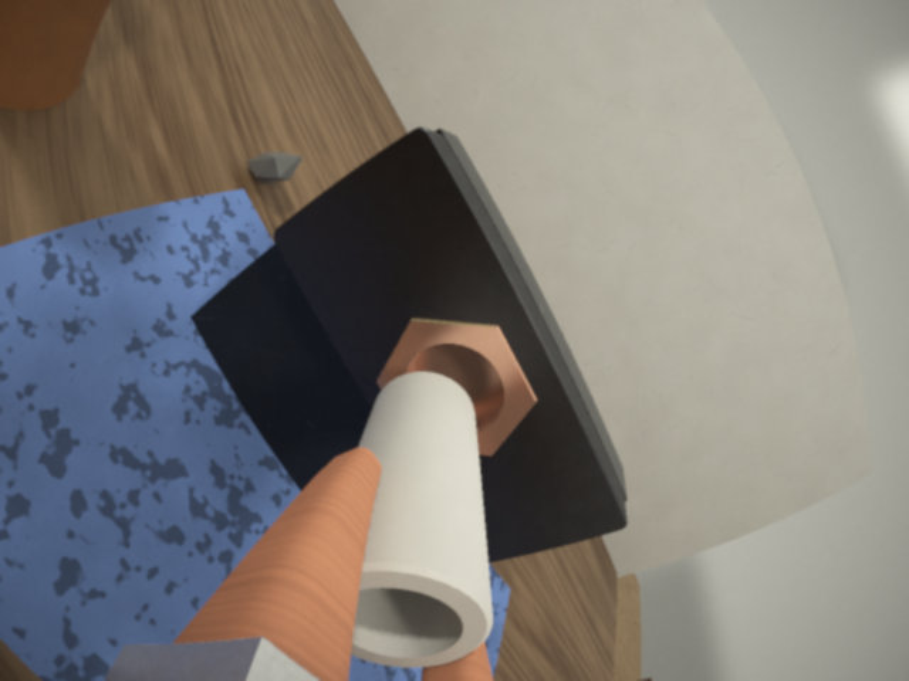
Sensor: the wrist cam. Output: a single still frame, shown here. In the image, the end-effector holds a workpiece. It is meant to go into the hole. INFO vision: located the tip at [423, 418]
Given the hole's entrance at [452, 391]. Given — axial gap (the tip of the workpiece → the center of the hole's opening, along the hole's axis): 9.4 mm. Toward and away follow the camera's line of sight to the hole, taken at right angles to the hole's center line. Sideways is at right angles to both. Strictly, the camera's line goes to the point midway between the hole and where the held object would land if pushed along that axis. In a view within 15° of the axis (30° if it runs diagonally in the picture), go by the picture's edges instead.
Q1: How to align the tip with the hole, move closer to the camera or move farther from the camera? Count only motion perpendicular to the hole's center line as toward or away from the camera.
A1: Closer

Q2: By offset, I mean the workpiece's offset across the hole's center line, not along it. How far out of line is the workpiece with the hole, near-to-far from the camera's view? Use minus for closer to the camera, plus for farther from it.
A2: +8.6 mm

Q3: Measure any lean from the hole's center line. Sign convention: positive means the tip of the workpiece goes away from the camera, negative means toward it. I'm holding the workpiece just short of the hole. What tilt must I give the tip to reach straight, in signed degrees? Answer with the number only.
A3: -9

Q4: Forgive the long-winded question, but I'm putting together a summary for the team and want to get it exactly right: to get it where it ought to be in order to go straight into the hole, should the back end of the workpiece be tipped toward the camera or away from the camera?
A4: Away

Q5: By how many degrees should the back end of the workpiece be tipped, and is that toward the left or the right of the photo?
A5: 11°, toward the left.

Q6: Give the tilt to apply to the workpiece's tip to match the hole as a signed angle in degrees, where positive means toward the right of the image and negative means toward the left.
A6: +11°

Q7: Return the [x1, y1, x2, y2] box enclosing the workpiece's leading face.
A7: [373, 371, 474, 461]

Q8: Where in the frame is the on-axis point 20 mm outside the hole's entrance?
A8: [435, 422]

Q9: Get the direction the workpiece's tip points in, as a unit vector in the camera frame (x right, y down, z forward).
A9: [0.00, -0.30, 0.95]
